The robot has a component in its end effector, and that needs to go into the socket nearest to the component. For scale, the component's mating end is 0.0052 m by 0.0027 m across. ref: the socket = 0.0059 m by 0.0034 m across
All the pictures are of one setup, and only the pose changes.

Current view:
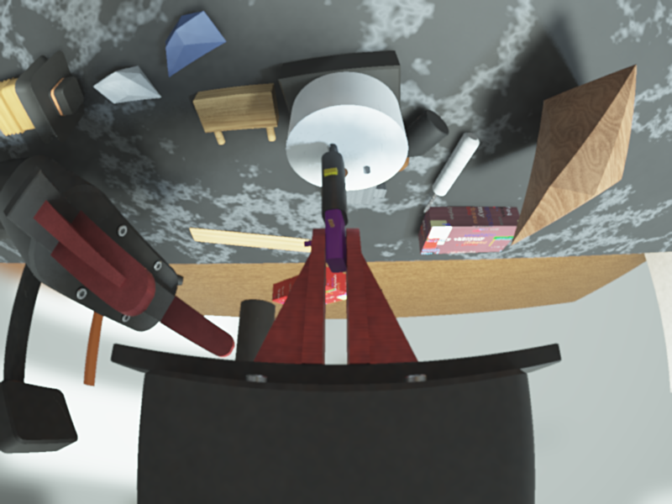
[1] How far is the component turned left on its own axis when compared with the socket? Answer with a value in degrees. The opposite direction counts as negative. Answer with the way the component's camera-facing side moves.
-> 2
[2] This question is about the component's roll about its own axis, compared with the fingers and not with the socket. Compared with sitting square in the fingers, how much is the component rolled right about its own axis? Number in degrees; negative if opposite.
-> -11
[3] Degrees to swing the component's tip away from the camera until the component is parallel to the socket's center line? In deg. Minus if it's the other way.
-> -3
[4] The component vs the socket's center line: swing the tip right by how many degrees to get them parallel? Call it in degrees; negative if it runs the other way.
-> 2
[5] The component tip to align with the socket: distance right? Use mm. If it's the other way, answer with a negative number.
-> 0
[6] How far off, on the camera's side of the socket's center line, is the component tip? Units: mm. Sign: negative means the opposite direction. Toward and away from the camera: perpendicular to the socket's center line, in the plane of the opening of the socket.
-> 0
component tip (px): (332, 150)
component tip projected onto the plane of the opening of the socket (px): (332, 149)
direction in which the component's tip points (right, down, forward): [-0.03, -0.88, 0.47]

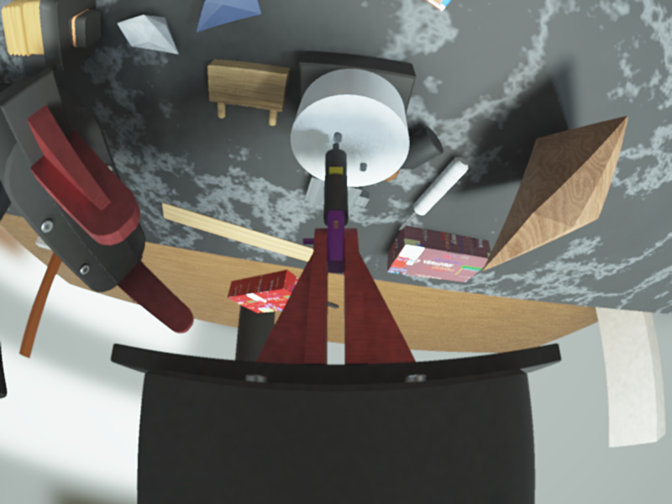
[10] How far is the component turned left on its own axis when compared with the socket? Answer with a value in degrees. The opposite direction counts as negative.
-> 4
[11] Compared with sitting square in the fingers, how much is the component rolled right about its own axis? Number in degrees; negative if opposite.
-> 0
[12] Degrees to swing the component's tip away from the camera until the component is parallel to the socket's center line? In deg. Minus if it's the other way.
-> 4
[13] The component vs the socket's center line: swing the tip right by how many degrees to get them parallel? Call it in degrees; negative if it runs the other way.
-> 5
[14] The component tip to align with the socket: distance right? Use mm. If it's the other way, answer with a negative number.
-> 0
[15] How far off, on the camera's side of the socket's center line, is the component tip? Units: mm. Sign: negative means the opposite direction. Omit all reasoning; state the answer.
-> 0
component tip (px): (335, 147)
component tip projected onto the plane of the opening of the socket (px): (337, 138)
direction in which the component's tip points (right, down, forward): [0.00, -0.90, 0.43]

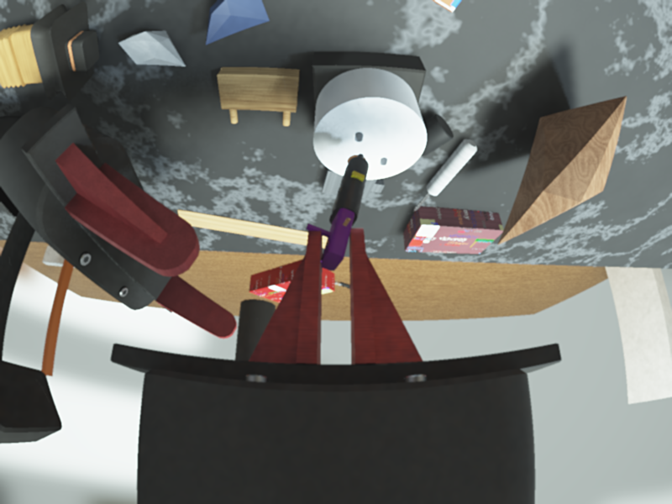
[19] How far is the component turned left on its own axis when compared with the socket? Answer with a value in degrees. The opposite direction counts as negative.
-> -19
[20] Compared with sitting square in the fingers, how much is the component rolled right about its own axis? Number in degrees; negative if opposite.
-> 19
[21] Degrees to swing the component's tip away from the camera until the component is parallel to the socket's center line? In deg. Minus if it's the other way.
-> -9
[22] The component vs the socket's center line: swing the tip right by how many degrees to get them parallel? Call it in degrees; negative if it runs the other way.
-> -12
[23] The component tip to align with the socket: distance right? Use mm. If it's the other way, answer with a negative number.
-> 0
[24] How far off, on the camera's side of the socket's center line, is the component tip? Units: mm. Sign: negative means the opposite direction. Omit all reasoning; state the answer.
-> -1
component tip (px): (359, 157)
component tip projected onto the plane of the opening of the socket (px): (358, 140)
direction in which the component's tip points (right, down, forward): [0.22, -0.81, 0.54]
